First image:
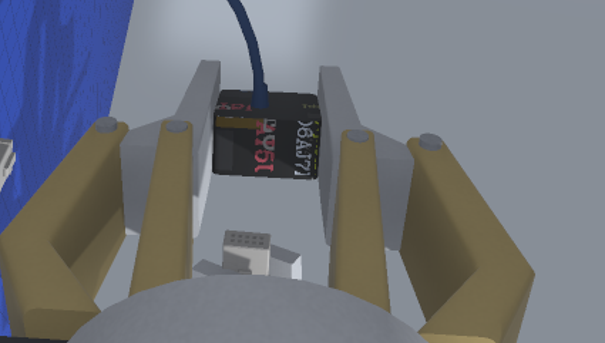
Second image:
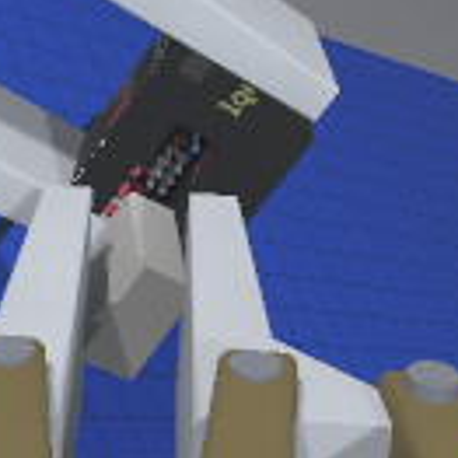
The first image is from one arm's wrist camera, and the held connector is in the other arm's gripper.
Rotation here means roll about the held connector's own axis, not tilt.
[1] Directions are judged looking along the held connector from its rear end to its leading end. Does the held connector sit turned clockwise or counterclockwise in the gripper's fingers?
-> clockwise
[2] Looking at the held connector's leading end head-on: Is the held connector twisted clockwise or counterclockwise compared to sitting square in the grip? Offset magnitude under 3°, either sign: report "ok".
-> counterclockwise
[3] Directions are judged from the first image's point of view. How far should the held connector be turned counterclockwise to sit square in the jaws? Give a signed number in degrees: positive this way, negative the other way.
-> -29
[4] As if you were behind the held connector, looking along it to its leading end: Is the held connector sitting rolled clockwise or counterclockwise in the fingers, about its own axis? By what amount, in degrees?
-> 29° clockwise
